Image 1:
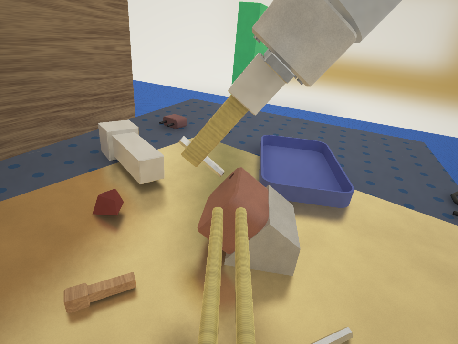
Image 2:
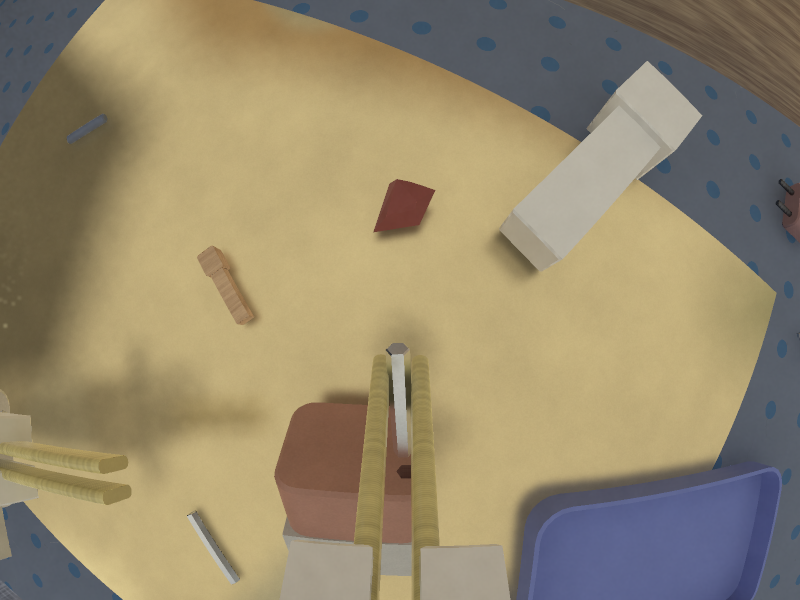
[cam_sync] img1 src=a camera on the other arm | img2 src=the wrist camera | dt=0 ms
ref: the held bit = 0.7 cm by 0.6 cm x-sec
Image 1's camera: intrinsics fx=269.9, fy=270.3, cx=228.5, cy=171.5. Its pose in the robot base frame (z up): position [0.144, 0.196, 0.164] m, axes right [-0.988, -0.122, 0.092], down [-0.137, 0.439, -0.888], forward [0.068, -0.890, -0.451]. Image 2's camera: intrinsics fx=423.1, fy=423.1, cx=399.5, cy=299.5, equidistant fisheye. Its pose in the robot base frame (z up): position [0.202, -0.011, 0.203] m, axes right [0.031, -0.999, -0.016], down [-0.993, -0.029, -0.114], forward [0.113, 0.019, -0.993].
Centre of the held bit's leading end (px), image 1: [222, 174]
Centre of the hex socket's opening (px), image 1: [231, 176]
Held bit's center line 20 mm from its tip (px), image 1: [204, 159]
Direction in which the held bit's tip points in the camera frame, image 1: [0.73, 0.63, 0.27]
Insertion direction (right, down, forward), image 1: [0.75, 0.63, 0.21]
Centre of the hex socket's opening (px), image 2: [406, 471]
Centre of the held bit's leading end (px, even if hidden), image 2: [403, 451]
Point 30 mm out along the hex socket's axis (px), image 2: [408, 412]
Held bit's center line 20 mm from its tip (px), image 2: [401, 412]
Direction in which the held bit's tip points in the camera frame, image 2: [0.04, 0.85, 0.52]
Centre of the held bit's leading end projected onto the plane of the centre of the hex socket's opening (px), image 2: [403, 464]
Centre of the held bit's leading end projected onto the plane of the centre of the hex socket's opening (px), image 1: [228, 179]

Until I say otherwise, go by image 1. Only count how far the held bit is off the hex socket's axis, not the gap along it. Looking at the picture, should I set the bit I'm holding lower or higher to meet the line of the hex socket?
higher

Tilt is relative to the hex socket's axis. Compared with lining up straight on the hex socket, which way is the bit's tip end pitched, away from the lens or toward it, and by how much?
Away from the lens, 4°

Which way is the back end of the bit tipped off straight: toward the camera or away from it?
The back end is tipped toward the camera.
